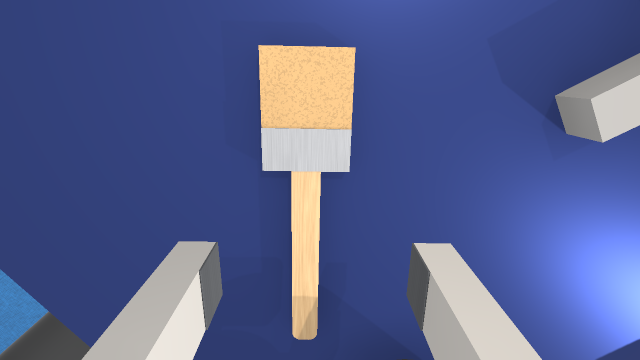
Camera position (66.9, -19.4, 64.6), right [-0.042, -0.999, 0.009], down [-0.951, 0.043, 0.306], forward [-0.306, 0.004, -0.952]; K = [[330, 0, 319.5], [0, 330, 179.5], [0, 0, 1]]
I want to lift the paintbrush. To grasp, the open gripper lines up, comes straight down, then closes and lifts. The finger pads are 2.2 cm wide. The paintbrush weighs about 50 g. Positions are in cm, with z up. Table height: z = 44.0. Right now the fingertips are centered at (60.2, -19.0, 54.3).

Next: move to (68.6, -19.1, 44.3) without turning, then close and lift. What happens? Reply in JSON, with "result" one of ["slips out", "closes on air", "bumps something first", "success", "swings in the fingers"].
{"result": "success"}

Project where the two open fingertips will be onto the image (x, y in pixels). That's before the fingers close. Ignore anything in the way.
(251, 41) and (370, 43)

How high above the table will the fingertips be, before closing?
0.3 cm
